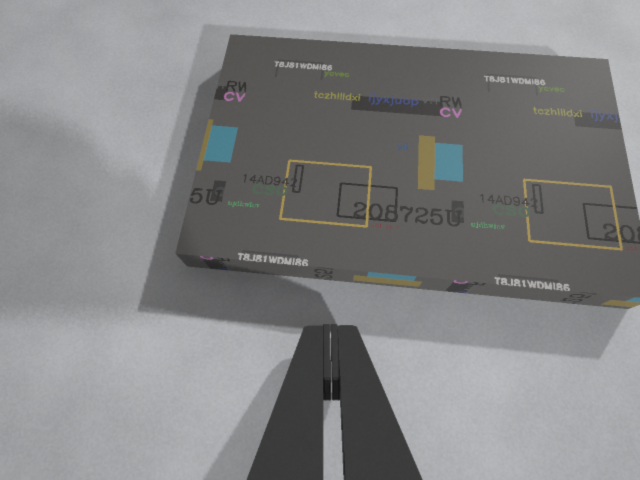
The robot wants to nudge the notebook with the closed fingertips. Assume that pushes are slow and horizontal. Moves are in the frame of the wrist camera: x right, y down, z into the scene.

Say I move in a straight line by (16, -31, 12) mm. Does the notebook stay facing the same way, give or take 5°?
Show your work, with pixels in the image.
The push goes from (330, 333) to (382, 222).
In the image, it goes mostly up.
The center of mass is at (408, 157).
The push's line passes through the center of mass.
Pushing up, through the center of mass, slides it with almost no turn.
Answer: Yes.
